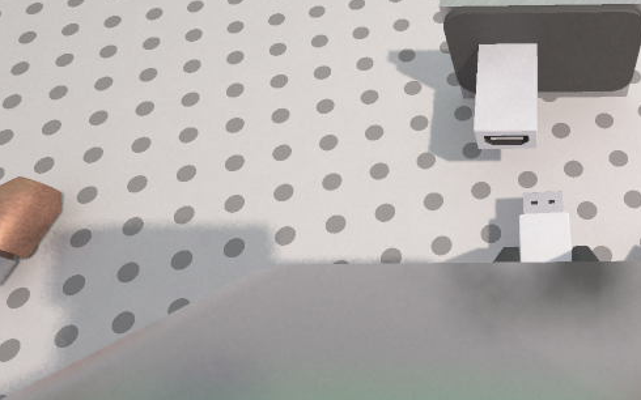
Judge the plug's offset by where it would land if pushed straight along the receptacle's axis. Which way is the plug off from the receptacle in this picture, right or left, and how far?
Right, 12.8 mm
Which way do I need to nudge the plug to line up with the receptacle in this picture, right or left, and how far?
Left, 12.8 mm
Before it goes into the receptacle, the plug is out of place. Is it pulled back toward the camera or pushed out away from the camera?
Pushed out
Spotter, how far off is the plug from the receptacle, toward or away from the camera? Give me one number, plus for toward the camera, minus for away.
-13.2 mm
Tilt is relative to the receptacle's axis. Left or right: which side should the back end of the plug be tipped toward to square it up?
Left
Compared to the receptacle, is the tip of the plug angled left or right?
Left.
